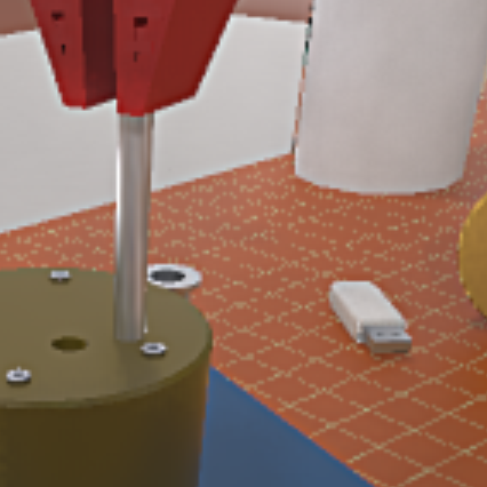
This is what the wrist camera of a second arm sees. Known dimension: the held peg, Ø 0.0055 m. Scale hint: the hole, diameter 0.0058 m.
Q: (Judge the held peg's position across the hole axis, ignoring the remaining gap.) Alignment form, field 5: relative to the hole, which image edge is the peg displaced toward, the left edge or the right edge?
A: Right edge
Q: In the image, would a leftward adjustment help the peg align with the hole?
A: Yes
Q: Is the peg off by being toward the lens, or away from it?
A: Away from the lens, 3.6 mm.
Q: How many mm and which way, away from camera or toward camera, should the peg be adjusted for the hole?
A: 3.6 mm toward the camera.
